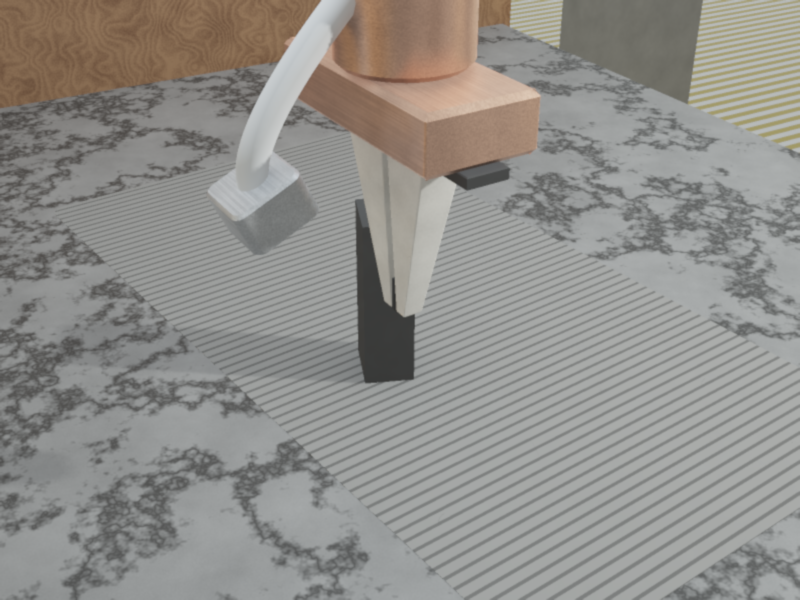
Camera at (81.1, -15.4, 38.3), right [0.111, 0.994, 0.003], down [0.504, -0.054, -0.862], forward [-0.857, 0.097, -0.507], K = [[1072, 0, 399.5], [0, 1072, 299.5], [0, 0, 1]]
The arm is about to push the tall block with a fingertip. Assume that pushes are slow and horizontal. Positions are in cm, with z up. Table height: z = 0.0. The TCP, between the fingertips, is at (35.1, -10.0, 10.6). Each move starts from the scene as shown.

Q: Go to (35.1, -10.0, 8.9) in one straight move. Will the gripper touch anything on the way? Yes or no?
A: No

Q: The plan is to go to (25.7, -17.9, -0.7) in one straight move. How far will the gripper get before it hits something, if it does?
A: About 15.8 cm
